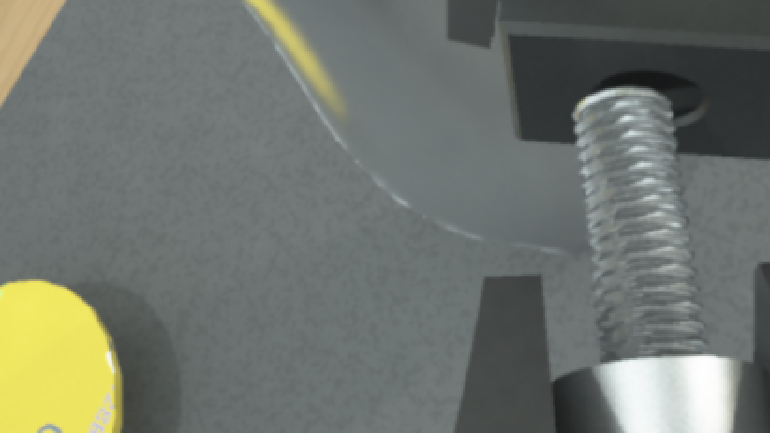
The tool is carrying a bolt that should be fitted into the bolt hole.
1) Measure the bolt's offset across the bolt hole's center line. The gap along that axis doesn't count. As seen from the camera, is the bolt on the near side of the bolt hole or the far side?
near
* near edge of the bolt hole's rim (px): [650, 73]
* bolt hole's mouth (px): [649, 100]
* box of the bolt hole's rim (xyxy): [596, 73, 703, 126]

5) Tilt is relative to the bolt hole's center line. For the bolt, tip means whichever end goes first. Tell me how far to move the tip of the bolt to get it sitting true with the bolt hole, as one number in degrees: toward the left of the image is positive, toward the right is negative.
-10°

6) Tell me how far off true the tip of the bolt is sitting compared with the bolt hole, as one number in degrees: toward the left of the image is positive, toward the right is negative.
10°
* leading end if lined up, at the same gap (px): [648, 126]
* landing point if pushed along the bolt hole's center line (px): [623, 81]
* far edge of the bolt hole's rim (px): [647, 125]
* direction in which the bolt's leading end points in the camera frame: [-0.02, -0.83, 0.55]
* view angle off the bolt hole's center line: 61°

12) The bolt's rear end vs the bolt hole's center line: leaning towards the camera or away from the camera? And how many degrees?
away, 4°

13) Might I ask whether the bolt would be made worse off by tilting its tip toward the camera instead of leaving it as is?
Yes
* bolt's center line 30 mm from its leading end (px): [663, 426]
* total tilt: 10°
